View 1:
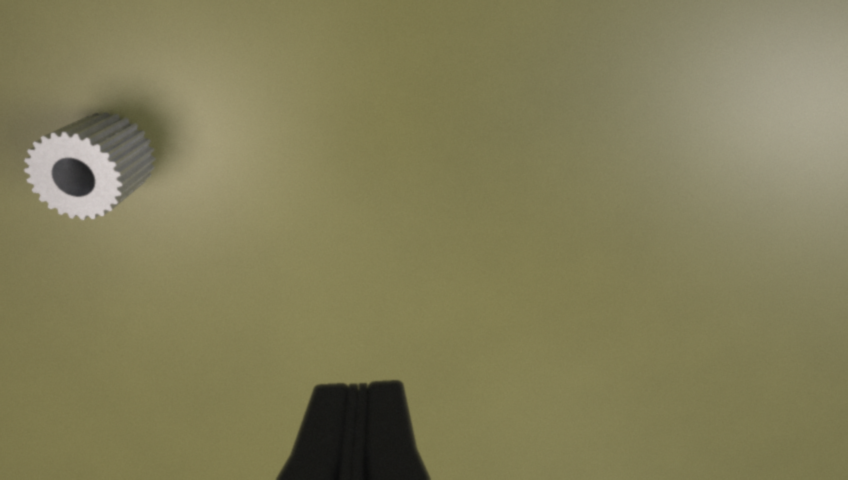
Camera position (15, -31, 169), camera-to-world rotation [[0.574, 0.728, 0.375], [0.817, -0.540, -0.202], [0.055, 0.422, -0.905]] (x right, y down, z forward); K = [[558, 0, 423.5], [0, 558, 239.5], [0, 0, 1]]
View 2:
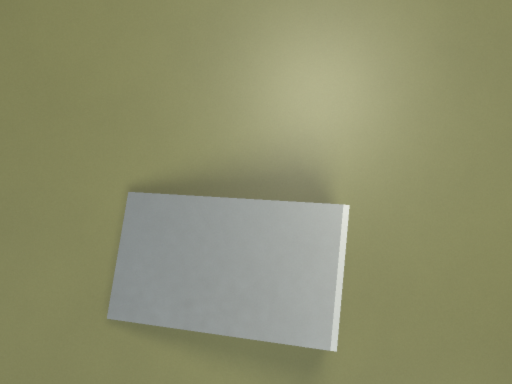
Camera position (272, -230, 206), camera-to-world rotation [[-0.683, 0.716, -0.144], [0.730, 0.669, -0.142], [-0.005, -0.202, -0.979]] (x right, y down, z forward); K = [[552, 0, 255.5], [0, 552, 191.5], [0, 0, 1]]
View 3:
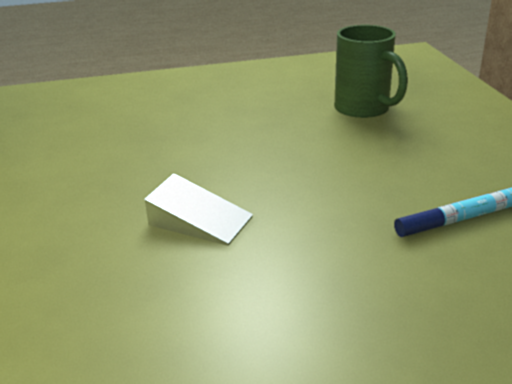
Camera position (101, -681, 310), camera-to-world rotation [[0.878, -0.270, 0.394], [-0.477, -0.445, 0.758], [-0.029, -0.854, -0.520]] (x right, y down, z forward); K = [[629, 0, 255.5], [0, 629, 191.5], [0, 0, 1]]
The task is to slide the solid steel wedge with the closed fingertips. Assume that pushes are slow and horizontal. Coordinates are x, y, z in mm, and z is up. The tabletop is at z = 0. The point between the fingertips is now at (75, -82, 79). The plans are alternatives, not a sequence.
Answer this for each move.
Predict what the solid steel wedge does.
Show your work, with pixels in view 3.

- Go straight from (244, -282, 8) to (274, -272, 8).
Center of mass: (189, 209)
Path: (188, 242) to (215, 225)
Looking along the push, its line passes 34 mm right of the center of mass.
Pushing on the right turns it counterclockwise.
Answer: It slides, and turns counterclockwise by about 25° (seen from above).

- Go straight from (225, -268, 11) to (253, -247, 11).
Center of mass: (189, 209)
Path: (158, 237) to (181, 215)
The line of the push goes through the center of mass.
That leaves almost no lever to turn it.
Answer: It slides along with almost no turn.
